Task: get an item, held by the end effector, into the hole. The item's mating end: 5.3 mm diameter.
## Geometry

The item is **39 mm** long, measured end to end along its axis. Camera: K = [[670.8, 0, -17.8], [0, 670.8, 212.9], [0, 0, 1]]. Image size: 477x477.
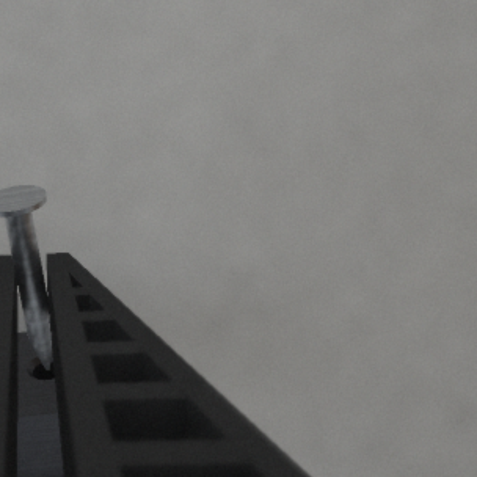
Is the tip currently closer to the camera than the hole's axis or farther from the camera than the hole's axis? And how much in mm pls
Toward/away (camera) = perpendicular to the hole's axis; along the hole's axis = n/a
9.5 mm closer
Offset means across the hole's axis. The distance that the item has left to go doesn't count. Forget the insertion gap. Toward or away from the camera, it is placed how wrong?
Too much toward the camera
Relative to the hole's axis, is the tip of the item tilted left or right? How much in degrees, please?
1° right
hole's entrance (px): [47, 366]
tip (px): [47, 369]
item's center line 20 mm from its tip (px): [31, 286]
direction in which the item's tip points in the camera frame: [0.19, 0.90, 0.39]
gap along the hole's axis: 6.5 mm
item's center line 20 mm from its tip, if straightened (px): [33, 286]
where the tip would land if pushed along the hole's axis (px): [52, 394]
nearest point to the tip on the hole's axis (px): [43, 342]
